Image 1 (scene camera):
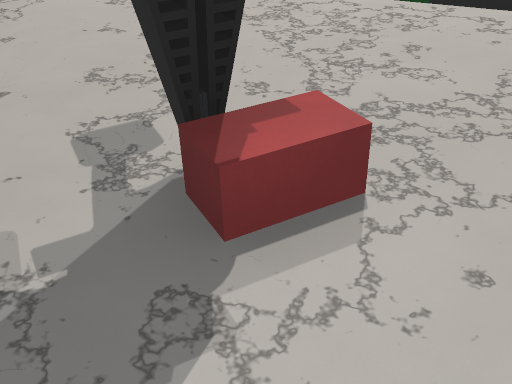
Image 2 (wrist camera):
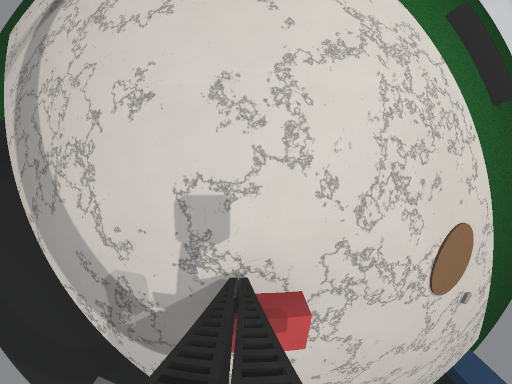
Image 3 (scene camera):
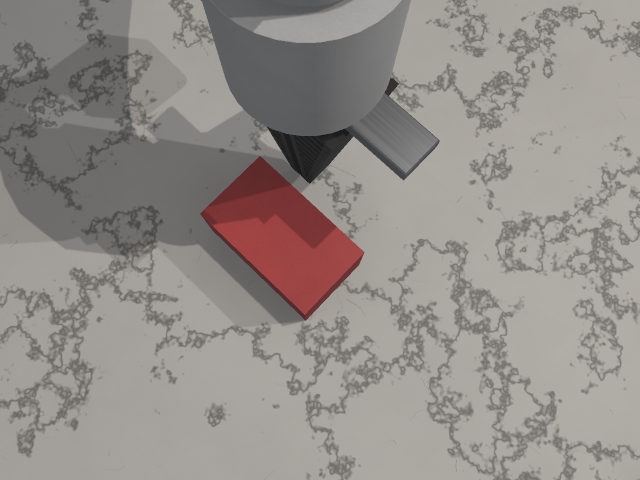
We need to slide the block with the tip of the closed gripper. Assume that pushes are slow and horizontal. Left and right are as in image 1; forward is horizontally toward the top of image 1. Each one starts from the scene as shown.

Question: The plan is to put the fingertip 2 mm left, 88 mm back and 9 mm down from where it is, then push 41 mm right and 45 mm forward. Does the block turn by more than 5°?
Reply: No

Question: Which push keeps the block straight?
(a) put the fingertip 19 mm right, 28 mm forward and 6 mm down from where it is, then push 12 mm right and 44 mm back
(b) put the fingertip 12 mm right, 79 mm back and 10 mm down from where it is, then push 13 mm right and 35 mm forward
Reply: (a)

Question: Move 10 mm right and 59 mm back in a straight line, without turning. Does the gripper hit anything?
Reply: Yes

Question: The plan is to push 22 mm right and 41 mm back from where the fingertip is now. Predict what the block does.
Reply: It slides, and turns counterclockwise by about 40° (seen from above).

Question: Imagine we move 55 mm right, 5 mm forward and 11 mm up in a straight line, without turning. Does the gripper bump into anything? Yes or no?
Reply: Yes

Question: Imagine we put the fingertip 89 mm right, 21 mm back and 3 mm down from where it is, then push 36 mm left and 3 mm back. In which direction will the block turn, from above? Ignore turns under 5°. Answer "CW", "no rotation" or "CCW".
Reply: no rotation

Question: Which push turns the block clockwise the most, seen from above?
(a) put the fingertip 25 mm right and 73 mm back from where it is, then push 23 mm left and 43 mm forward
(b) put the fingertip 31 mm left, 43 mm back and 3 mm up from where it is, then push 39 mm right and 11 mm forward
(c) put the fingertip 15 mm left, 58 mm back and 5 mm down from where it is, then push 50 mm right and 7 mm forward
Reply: (a)

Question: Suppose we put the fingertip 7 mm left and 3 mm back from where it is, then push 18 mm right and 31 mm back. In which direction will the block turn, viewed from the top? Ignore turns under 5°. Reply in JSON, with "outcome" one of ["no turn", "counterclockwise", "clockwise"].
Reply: {"outcome": "counterclockwise"}

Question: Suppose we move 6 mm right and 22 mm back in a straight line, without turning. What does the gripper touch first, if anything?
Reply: The block

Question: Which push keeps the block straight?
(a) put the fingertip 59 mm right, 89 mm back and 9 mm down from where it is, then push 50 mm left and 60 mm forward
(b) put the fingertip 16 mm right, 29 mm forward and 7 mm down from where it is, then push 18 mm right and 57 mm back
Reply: (b)

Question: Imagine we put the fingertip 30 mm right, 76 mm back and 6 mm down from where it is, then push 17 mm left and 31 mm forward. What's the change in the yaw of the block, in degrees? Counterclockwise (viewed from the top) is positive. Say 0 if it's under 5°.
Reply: -23

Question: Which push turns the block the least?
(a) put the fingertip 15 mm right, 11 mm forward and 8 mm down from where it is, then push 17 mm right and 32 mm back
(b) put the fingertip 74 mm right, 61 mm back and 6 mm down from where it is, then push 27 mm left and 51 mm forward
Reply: (a)
